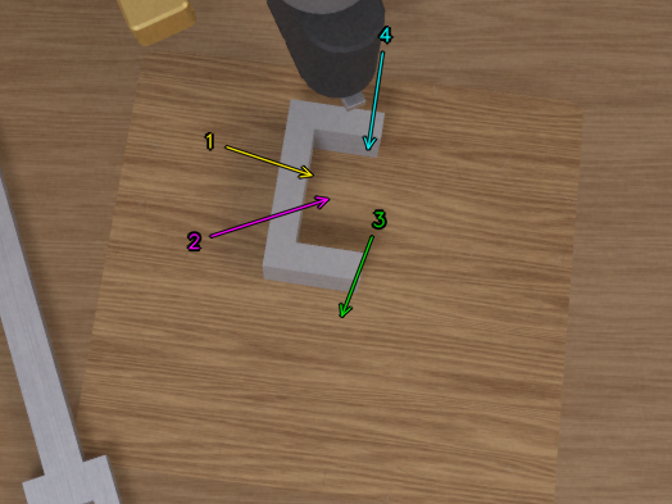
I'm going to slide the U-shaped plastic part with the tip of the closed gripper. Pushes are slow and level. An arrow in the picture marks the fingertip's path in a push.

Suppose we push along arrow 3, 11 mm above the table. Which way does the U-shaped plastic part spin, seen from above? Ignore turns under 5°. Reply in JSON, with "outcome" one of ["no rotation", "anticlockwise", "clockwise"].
{"outcome": "clockwise"}
